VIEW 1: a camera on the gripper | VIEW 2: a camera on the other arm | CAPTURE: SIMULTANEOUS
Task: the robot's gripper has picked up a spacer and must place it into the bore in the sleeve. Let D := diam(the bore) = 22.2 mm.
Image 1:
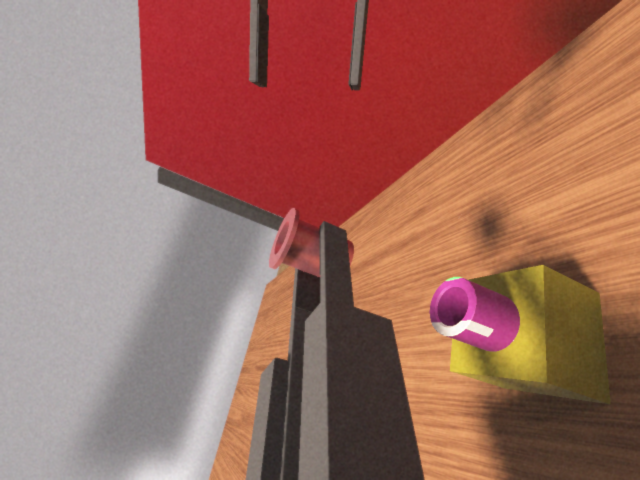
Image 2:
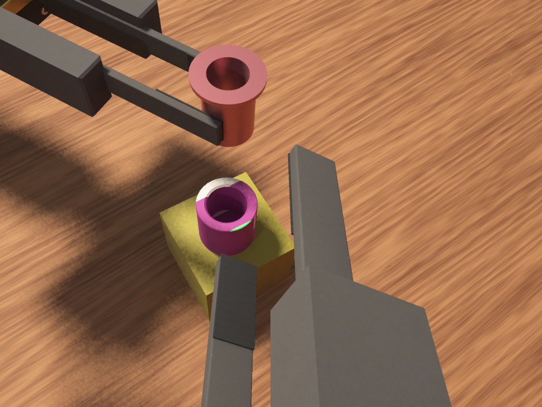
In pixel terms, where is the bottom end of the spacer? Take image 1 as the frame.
x=342, y=261

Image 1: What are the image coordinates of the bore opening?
x=450, y=305

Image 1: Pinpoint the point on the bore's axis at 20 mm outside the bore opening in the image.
x=422, y=294

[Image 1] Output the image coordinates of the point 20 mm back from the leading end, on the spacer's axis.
x=305, y=247

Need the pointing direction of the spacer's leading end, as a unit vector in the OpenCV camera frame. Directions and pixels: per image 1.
[0.88, 0.36, 0.30]

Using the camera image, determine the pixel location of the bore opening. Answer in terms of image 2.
x=226, y=203

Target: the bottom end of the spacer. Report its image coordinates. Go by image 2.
x=228, y=125

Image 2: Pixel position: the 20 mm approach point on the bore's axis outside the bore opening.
x=226, y=184

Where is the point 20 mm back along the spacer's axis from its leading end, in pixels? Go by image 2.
x=228, y=94

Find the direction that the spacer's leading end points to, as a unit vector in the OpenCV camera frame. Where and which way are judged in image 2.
[-0.06, 0.48, 0.87]

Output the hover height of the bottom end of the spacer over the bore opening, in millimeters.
68.8

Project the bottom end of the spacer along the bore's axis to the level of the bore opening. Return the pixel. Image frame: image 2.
x=229, y=203

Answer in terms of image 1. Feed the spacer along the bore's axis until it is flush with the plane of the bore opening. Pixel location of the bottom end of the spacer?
x=449, y=304

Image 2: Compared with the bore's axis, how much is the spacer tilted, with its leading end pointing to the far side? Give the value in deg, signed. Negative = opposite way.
0.0

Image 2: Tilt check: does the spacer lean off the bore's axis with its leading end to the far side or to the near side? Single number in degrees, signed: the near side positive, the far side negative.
0.0

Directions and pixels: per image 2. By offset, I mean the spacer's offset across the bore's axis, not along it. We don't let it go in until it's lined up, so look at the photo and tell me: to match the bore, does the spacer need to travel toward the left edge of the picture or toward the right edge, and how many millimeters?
Toward the left edge, 1.4 mm

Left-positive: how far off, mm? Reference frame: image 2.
-1.4 mm

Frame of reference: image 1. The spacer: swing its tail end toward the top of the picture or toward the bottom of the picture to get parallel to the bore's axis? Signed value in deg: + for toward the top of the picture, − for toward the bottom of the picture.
0.0

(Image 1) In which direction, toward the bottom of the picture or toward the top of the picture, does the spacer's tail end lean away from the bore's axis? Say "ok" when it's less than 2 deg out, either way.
ok

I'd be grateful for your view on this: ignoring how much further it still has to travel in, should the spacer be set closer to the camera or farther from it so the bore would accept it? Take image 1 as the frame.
closer
